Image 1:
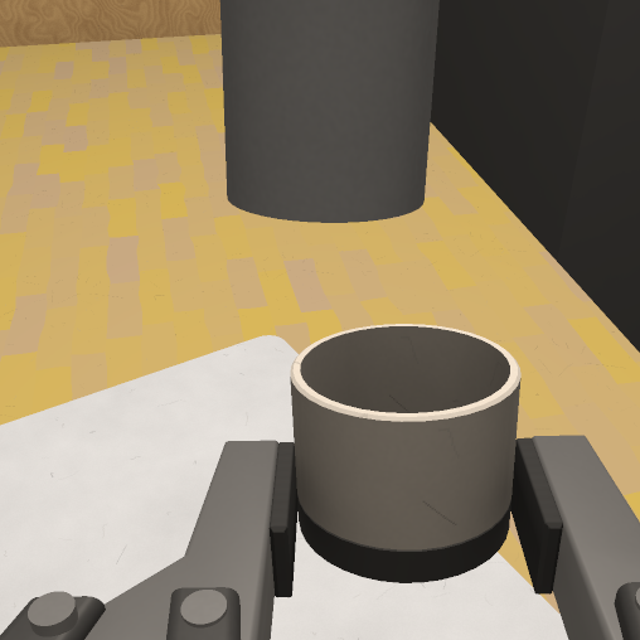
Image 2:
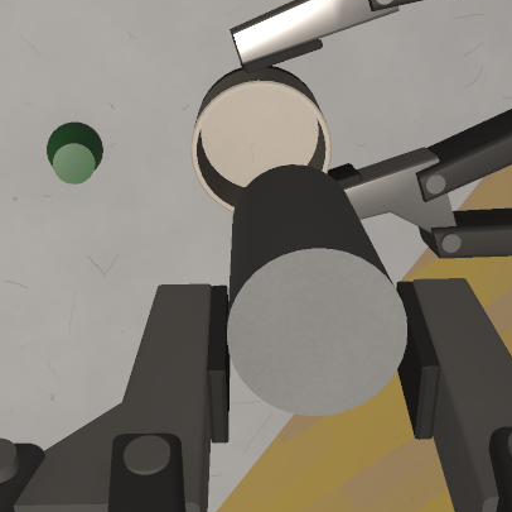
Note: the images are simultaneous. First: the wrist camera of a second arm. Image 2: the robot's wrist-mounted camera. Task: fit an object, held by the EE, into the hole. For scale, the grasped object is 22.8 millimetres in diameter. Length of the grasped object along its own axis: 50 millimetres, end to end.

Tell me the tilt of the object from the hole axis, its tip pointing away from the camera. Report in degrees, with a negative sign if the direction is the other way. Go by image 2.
3
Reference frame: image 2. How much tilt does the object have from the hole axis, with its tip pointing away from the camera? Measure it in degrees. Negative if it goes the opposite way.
3
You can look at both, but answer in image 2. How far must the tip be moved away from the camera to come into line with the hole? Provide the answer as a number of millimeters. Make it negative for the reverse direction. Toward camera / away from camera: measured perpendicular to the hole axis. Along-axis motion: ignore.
-9
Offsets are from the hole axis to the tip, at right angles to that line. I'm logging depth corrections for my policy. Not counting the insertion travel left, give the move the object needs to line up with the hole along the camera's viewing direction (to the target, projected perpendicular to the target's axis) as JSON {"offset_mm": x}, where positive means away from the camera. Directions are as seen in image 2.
{"offset_mm": -9}
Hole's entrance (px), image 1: [404, 364]
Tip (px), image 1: [325, 196]
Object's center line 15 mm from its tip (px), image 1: [328, 58]
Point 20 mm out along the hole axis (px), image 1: [405, 213]
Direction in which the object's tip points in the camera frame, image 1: [-0.02, 0.90, 0.44]
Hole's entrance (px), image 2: [261, 151]
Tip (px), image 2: [293, 224]
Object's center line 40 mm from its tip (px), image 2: [310, 304]
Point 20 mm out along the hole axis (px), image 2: [263, 177]
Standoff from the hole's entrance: 23 mm
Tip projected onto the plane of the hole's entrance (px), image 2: [286, 188]
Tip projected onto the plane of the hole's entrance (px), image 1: [332, 375]
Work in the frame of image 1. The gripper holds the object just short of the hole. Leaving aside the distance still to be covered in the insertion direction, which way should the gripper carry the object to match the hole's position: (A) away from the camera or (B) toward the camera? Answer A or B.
A
